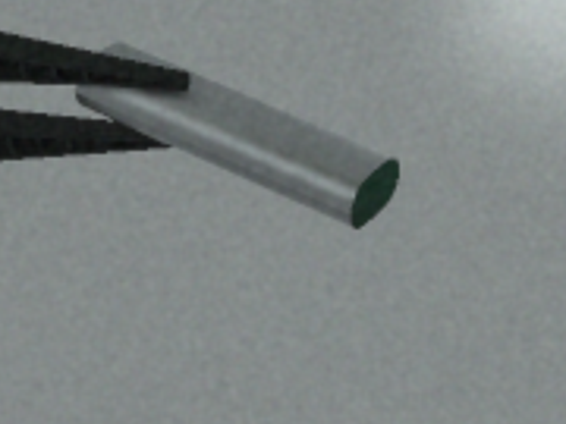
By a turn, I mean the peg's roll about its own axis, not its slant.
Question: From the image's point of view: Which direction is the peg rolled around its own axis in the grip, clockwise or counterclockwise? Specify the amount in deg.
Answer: Clockwise, 10°
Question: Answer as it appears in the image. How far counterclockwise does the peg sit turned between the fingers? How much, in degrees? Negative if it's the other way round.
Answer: -10
